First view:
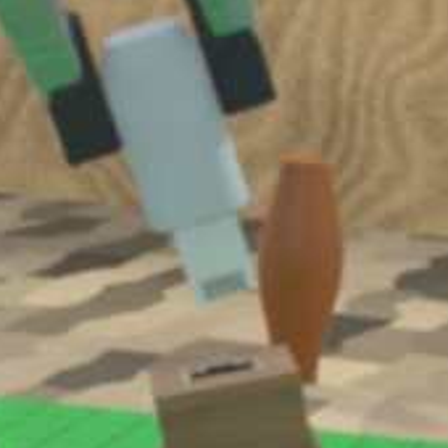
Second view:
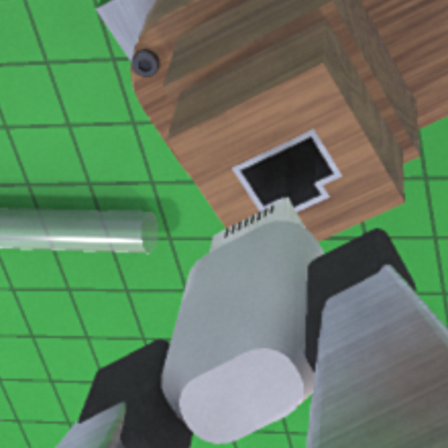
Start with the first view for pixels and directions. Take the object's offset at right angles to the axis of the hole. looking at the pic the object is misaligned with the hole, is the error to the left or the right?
to the right
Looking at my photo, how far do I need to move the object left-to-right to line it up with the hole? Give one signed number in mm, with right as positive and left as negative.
-3 mm
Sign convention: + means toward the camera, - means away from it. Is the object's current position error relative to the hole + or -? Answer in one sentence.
The error is -.
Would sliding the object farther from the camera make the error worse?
Yes
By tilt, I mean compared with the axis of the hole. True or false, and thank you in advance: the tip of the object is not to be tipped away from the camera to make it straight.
True
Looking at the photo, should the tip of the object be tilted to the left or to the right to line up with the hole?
To the left.
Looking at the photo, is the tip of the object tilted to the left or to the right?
To the right.
